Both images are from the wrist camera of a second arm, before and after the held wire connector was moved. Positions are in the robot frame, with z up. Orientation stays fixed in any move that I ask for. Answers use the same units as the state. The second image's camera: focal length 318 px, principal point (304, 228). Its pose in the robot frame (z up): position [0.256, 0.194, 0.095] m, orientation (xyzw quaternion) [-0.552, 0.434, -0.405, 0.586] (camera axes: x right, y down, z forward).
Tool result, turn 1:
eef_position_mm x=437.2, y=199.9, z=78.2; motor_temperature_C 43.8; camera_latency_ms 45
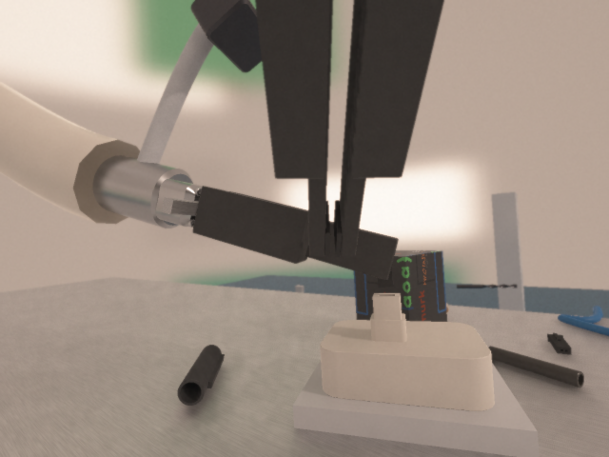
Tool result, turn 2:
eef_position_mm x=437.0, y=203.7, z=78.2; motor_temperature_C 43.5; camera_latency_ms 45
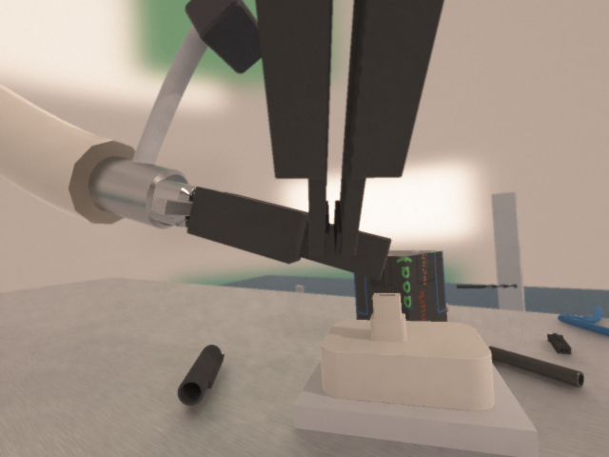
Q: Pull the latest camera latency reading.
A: 45 ms

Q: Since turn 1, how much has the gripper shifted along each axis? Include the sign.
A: x=-0.2, y=3.8, z=0.0

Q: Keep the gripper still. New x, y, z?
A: x=437.0, y=203.7, z=78.2
